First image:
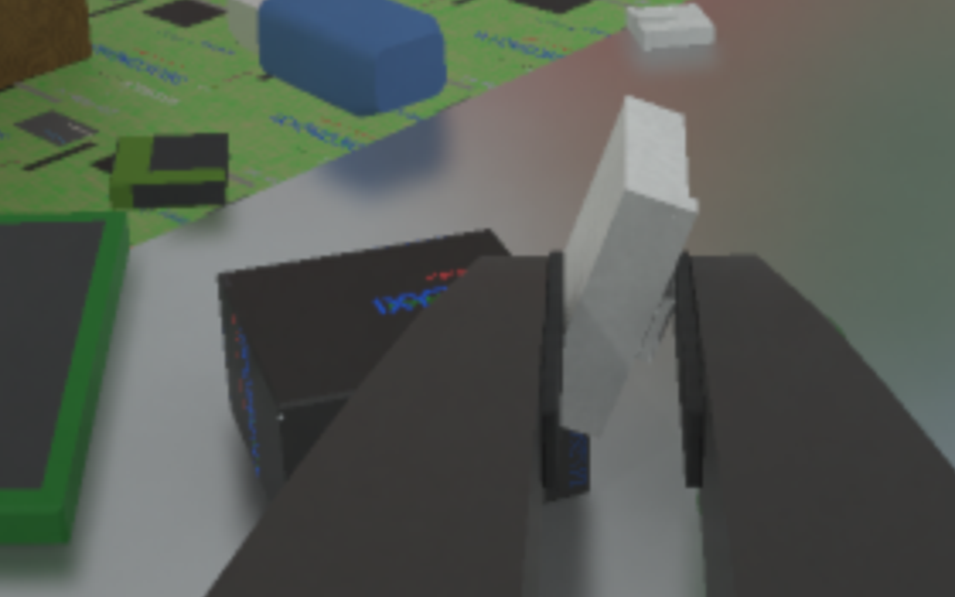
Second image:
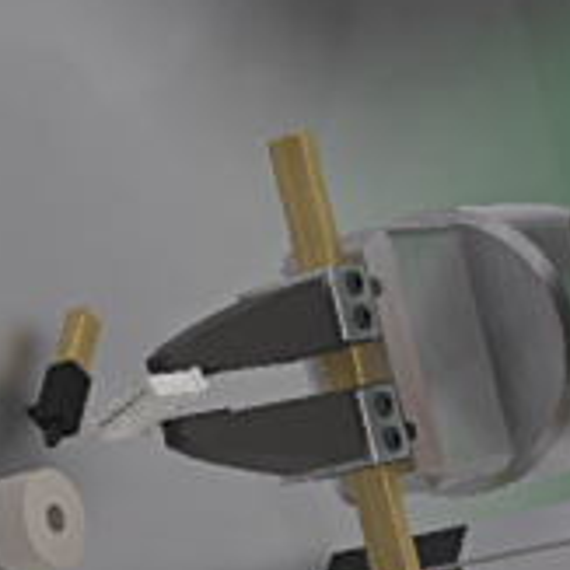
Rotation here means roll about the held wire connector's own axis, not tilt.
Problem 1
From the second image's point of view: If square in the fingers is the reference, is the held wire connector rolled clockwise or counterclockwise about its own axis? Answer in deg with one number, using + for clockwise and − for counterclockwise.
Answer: -20

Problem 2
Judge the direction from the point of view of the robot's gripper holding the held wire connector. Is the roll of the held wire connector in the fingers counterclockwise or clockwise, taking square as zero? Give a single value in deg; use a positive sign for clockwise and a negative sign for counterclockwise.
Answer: 20

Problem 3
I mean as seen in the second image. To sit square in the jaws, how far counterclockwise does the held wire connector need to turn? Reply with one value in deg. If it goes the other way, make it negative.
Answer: -20
